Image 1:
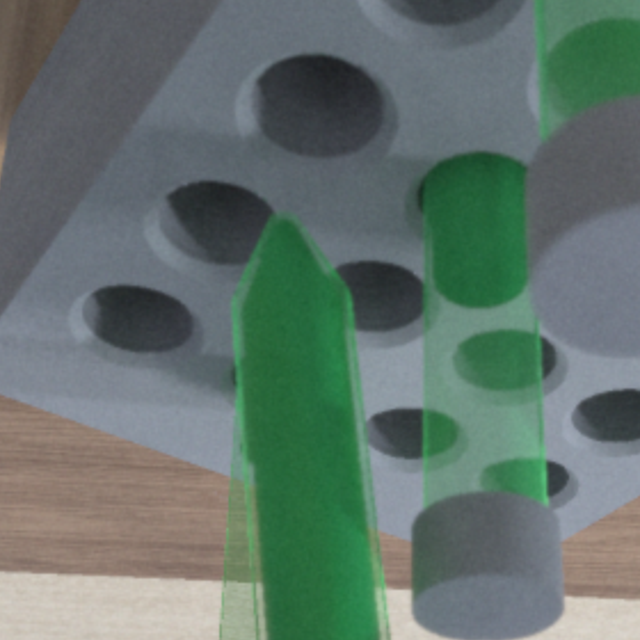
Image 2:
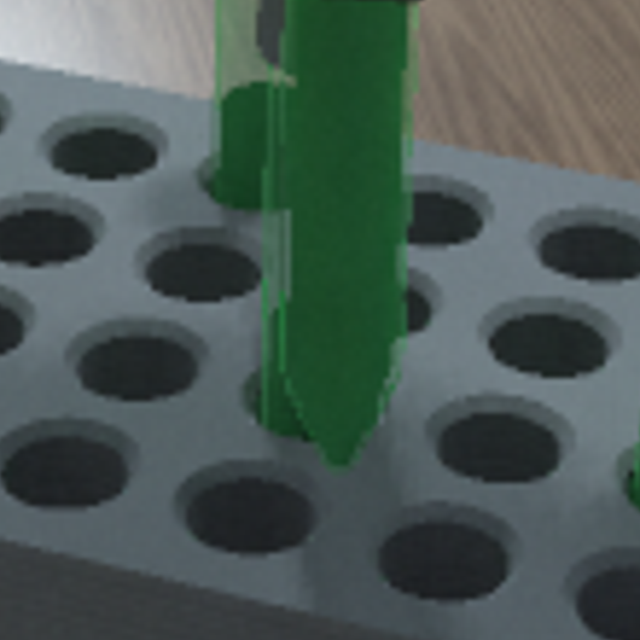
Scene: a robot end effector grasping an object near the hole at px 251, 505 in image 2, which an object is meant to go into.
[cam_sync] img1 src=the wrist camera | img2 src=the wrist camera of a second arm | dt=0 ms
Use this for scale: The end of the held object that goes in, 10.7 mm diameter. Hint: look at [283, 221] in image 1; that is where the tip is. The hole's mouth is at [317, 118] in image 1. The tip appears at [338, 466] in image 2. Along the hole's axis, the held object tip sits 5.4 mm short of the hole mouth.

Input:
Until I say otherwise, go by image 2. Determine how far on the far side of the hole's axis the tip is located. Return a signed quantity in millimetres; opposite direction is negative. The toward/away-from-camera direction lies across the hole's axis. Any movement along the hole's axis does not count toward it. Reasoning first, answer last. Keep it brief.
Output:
Image 2: tip at [338, 466], hole at [251, 505]
Image 1: tip at [283, 221], hole at [317, 118]
Let g be the gap along the axis, d the offset away from image 2's camera, and s the offset to the right in image 2
s ≈ 7.8 mm
In image 2 it looks 3.7 mm out along the axis: 0.8 g + 0.6 d - 0.01 s = 3.7
In image 1 it looks -2.7 mm across the axis (right is positive): 0.98 d - 0.22 s = -2.7
Solving: g = 5.5 mm, d = -1.0 mm
=> -1.0

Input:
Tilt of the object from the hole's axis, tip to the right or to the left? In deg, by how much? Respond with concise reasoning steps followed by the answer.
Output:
Tip at [338, 466]
30 mm back along its center line: [347, 142]
If it were straight, that would be at [354, 162]
The difference has a component of 7.1 px to the left
At about 12.21 px/mm, that's 7.1 / 12.21 = 0.6 mm
Its tail end leans asin(0.6 / 30) = 1° that way, so its tip points to the right
=> right, 1 degree

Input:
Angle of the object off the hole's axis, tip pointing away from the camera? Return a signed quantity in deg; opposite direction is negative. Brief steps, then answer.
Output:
If it were straight, the object would be seen about 54° from end-on
It's seen about 61° from end-on
Its tail end leans 61 - 54 = 7° further from the camera, so its tip points nearer to the camera
=> -7
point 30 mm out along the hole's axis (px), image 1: [304, 396]
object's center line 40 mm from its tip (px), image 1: [320, 608]
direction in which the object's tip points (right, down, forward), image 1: [-0.12, -0.91, 0.39]
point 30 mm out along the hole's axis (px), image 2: [258, 212]
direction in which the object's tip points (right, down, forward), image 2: [0.00, 0.77, 0.64]
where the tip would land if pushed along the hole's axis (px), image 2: [335, 515]
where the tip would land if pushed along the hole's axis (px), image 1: [286, 176]
